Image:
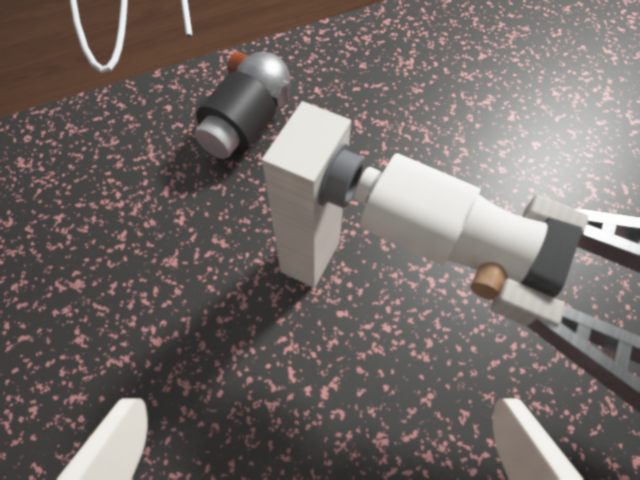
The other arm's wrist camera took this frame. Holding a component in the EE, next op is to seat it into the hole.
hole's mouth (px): (354, 183)
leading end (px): (362, 183)
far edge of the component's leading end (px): (364, 184)
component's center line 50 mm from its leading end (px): (508, 248)
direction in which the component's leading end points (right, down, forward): [-0.88, -0.43, 0.22]
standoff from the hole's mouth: 2.6 mm
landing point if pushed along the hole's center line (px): (354, 180)
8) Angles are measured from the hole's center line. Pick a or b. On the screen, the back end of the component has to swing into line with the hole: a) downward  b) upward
b
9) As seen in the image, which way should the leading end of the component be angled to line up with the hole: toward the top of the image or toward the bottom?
bottom
